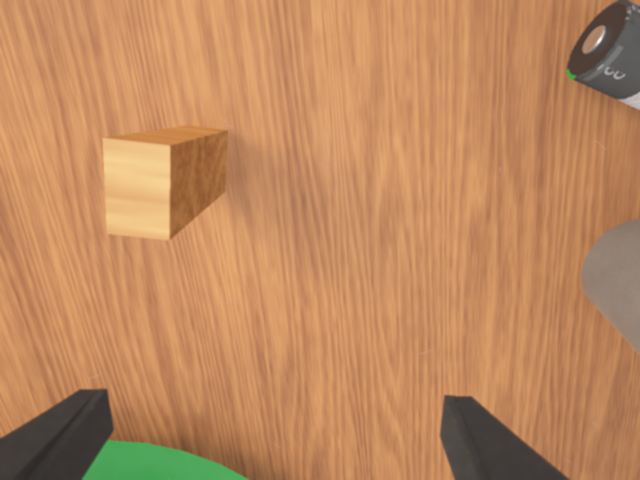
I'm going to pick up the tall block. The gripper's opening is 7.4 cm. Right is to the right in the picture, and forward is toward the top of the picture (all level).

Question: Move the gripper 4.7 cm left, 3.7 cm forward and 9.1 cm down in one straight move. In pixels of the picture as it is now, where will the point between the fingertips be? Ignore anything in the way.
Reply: (180, 178)

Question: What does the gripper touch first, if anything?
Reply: Nothing

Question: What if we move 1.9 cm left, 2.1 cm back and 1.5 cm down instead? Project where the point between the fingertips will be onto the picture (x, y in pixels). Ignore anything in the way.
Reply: (213, 436)
